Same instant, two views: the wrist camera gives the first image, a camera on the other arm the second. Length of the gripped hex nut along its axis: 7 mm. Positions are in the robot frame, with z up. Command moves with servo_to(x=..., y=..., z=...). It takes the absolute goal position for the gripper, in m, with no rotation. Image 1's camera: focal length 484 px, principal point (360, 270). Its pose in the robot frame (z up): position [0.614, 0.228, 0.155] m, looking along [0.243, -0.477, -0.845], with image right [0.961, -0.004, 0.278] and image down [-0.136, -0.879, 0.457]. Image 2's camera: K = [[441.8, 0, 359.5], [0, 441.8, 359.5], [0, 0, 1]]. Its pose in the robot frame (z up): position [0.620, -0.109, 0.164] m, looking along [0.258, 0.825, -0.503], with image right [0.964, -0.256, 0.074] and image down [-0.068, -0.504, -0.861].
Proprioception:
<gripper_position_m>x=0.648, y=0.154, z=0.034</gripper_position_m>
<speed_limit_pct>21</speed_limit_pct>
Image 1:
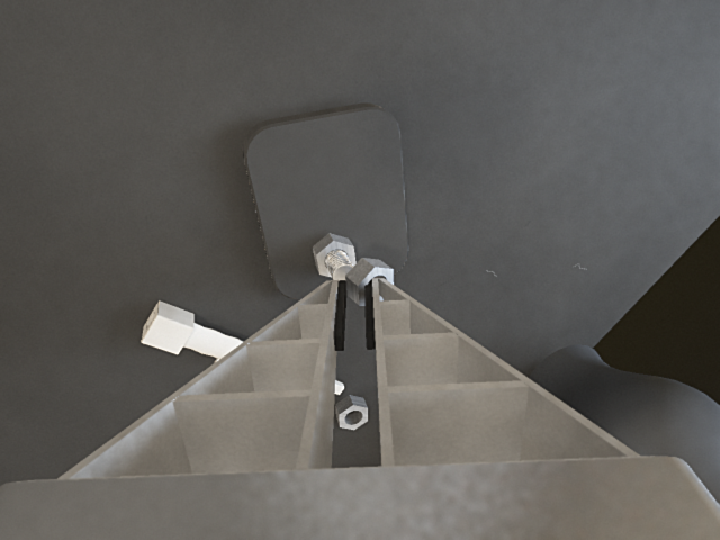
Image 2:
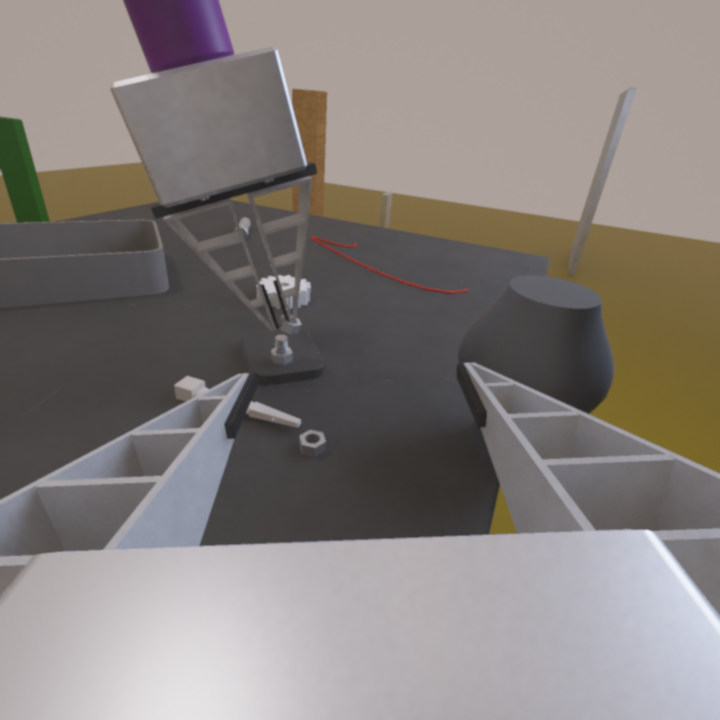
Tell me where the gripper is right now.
x=0.648, y=0.154, z=0.034
